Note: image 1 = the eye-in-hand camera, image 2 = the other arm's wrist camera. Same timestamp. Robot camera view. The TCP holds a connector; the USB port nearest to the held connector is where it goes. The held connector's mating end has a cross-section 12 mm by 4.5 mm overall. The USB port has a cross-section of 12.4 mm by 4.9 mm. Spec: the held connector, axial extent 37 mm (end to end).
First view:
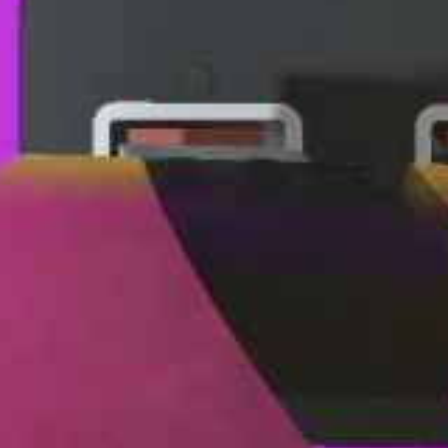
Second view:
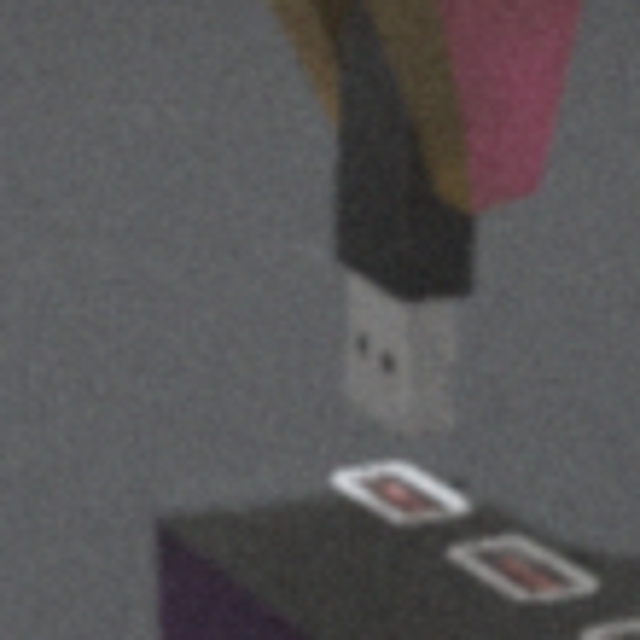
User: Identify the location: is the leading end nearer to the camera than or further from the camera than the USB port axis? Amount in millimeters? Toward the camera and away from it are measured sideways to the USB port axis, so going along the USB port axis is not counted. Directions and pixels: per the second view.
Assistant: 0.1 mm nearer
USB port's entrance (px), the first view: [197, 153]
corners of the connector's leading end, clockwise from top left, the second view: [344, 396], [392, 392], [450, 434], [401, 439]
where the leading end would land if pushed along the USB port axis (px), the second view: [398, 493]
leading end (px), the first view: [207, 179]
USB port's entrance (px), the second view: [400, 493]
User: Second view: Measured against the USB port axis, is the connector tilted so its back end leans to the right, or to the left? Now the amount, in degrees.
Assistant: 3° right
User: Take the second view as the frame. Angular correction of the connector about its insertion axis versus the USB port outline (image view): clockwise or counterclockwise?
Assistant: counterclockwise
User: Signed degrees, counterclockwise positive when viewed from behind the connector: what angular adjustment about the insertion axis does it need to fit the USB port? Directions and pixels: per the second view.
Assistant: +2
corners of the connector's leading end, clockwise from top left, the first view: [118, 142], [298, 147], [297, 215], [117, 210]
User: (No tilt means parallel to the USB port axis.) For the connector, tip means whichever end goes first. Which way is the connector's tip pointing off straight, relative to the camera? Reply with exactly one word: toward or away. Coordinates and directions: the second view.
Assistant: away
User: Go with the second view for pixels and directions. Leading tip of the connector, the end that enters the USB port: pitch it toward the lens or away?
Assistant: Toward the lens
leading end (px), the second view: [396, 415]
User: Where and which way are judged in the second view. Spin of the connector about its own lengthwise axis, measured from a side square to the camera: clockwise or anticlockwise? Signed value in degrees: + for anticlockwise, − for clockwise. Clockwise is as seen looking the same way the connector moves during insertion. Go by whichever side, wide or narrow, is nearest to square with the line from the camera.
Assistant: 24
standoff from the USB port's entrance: 7.0 mm
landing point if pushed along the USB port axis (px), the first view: [197, 156]
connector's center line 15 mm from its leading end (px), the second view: [403, 242]
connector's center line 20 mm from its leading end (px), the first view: [265, 248]
